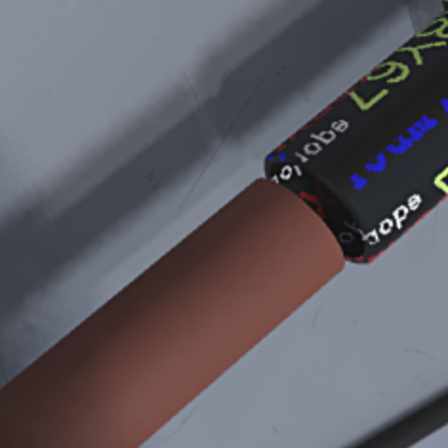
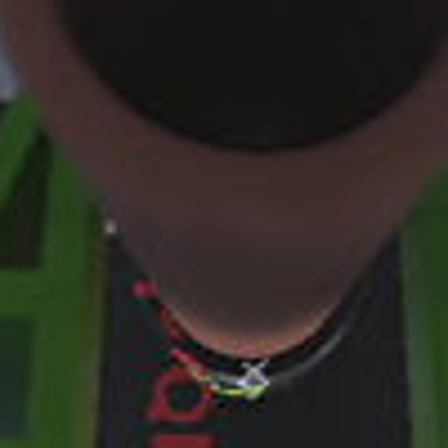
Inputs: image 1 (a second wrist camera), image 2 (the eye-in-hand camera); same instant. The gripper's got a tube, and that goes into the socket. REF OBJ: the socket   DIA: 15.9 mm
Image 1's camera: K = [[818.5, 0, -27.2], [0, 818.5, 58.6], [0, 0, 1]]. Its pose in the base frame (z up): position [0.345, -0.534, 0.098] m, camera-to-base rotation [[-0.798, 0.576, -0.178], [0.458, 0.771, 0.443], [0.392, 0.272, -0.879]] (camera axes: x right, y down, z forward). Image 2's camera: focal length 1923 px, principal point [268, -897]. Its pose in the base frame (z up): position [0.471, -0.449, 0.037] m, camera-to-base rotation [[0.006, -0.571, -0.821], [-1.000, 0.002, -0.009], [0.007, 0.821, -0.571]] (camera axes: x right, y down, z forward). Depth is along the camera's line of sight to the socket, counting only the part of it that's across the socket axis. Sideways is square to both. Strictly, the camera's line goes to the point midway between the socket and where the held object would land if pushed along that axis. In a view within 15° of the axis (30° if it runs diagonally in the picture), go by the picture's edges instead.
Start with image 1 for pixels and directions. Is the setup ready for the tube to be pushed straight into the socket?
Yes. It's lined up and straight, so slide it straight in.
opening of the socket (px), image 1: [314, 209]
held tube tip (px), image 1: [296, 224]
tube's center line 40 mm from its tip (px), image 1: [64, 420]
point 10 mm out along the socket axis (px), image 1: [260, 255]
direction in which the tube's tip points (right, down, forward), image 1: [0.80, -0.57, 0.18]
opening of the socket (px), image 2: [250, 239]
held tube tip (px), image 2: [250, 235]
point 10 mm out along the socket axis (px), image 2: [250, 227]
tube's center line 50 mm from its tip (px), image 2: [252, 159]
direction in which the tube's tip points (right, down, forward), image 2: [-0.01, 0.57, 0.82]
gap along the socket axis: 3.3 mm
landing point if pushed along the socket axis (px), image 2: [250, 238]
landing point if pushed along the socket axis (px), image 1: [314, 209]
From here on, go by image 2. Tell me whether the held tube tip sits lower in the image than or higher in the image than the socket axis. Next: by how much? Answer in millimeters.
0.0 mm
